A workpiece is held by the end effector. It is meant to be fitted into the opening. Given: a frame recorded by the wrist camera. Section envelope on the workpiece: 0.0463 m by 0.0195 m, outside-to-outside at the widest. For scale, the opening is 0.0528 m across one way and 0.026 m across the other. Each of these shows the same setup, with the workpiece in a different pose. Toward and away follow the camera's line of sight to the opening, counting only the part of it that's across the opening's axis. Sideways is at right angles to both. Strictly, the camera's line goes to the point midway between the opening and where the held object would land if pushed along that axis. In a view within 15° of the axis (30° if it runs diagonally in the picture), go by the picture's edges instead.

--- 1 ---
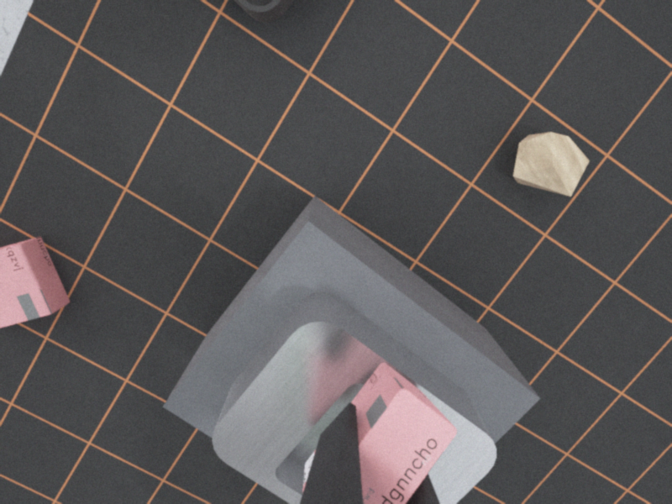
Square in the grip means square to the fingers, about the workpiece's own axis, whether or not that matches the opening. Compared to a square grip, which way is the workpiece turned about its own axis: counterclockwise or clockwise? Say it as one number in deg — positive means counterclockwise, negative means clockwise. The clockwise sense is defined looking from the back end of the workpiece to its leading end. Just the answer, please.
-1
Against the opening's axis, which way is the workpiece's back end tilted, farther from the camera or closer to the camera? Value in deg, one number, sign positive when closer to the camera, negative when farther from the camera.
19
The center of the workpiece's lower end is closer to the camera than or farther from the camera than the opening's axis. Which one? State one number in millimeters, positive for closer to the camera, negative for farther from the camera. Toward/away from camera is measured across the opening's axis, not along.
12
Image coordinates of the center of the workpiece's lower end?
(364, 429)
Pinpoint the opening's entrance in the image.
(339, 446)
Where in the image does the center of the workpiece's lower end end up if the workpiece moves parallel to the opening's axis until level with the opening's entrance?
(363, 416)

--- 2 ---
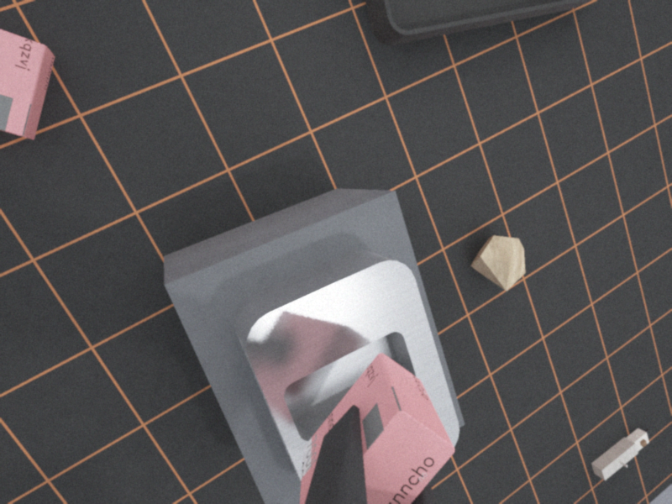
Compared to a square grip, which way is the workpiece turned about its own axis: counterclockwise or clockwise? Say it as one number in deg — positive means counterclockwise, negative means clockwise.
1
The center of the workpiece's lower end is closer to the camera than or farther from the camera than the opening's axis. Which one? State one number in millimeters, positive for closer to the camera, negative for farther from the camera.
-1
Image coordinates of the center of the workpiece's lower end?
(361, 416)
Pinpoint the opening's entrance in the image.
(353, 385)
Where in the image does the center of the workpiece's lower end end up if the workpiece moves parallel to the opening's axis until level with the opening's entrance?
(344, 395)

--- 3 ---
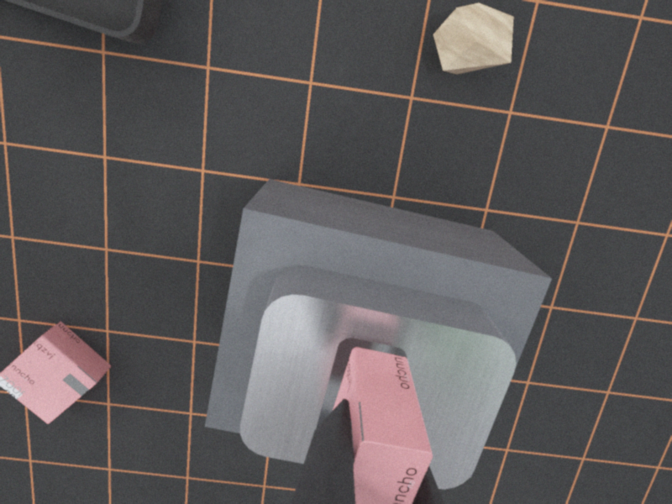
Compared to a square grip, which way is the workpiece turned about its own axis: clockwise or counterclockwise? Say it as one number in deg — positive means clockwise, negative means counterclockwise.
-24
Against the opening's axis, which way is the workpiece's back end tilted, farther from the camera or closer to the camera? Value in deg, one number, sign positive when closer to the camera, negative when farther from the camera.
-5
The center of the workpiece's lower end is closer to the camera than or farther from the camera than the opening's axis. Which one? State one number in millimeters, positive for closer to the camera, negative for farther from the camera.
6
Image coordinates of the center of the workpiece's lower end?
(362, 404)
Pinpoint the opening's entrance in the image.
(358, 403)
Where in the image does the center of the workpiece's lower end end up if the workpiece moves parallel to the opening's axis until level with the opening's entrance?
(361, 388)
